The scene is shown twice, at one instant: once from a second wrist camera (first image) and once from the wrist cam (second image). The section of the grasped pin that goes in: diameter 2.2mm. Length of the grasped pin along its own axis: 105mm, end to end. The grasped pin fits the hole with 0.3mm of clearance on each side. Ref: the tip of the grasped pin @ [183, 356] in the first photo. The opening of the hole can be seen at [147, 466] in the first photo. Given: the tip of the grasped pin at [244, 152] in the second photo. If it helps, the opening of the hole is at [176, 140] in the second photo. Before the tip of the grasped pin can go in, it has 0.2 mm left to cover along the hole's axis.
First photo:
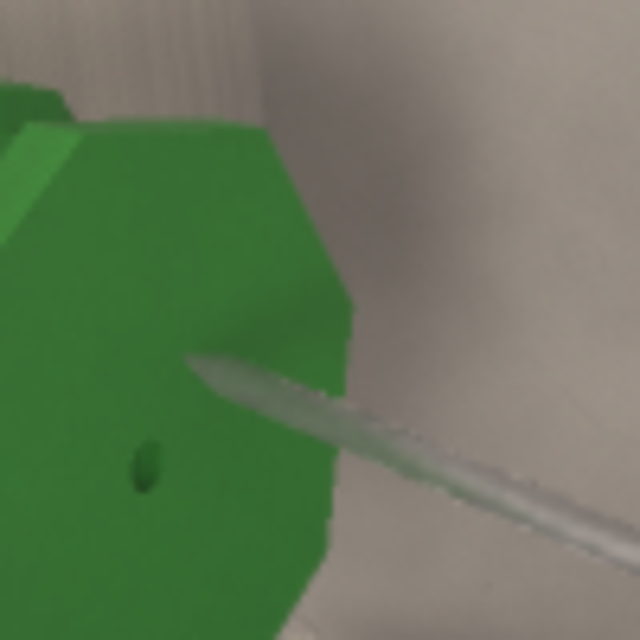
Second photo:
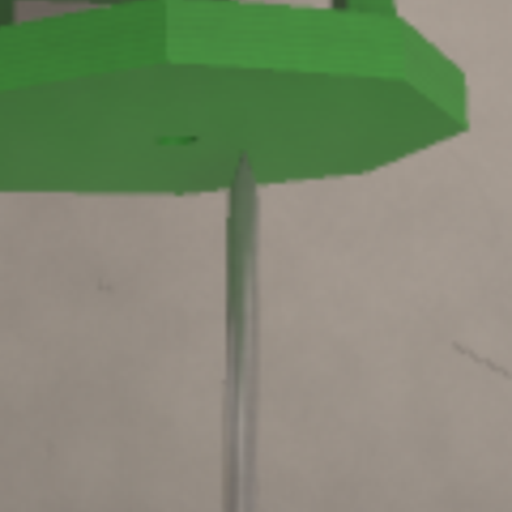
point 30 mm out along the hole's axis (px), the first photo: [628, 597]
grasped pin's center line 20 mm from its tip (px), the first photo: [463, 478]
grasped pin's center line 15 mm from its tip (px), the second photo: [241, 361]
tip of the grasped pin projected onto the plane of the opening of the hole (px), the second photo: [244, 150]
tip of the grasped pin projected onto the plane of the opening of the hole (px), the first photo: [181, 356]
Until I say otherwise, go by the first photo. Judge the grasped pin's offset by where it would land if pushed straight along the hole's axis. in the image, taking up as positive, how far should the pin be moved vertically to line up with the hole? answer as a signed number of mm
-6.1 mm
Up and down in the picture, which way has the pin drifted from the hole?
Up
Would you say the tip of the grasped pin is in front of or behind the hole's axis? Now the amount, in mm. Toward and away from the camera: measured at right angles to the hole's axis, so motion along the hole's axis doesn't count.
0.4 mm behind
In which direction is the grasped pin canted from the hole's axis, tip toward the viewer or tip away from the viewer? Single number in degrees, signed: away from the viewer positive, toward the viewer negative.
4
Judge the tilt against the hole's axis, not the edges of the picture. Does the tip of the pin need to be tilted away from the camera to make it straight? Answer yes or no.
no
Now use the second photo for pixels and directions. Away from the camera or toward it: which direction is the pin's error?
Away from the camera.
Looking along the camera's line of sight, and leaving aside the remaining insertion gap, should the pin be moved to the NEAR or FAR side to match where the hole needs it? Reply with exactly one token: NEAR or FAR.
NEAR
